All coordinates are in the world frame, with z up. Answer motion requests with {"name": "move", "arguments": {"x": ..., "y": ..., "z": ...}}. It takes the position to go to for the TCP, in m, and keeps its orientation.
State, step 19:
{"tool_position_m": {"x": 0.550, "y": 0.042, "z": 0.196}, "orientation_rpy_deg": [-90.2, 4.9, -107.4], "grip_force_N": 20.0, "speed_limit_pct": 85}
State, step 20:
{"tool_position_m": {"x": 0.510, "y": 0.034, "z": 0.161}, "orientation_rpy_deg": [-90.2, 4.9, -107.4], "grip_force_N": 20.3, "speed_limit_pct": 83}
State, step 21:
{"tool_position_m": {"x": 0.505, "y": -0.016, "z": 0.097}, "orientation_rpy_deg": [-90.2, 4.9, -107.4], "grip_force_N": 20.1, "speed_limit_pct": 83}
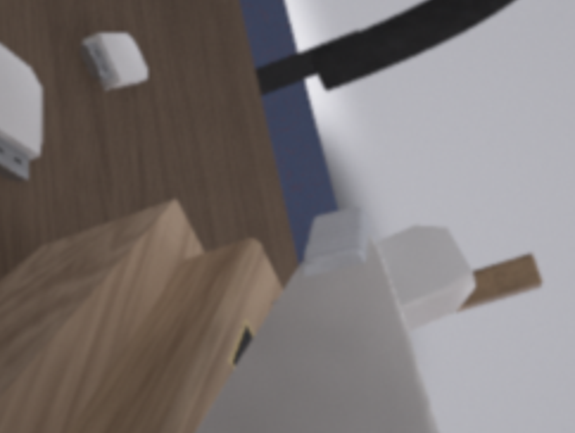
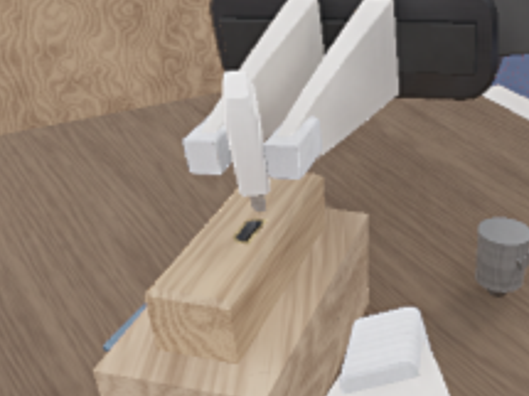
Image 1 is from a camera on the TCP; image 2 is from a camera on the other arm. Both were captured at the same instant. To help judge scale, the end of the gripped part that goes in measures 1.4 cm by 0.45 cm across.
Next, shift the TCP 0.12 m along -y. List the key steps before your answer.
Now at {"x": 0.505, "y": -0.016, "z": 0.097}
Move by {"x": 0.000, "y": -0.120, "z": 0.000}
x: 0.505 + 0.000 = 0.505
y: -0.016 - 0.120 = -0.136
z: 0.097 + 0.000 = 0.097
Answer: {"name": "move", "arguments": {"x": 0.505, "y": -0.136, "z": 0.097}}
